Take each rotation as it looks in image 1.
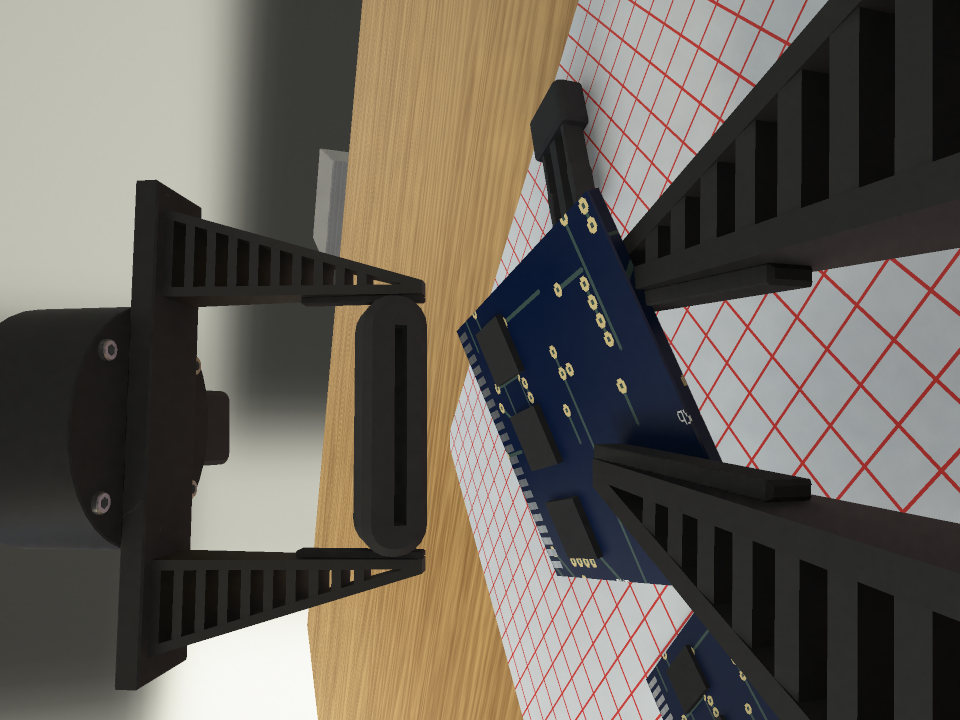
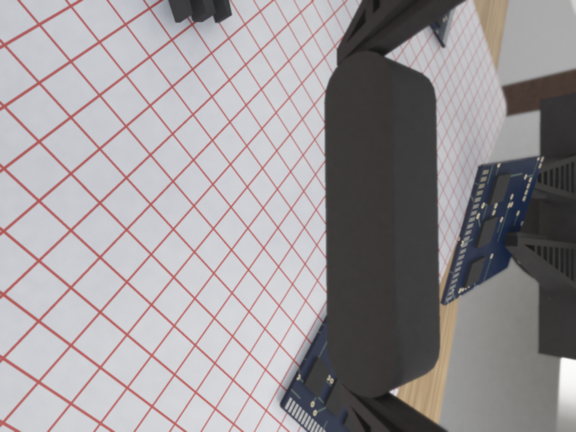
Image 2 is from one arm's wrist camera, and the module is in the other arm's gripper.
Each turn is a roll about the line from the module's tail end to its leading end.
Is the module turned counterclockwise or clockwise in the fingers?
Counterclockwise
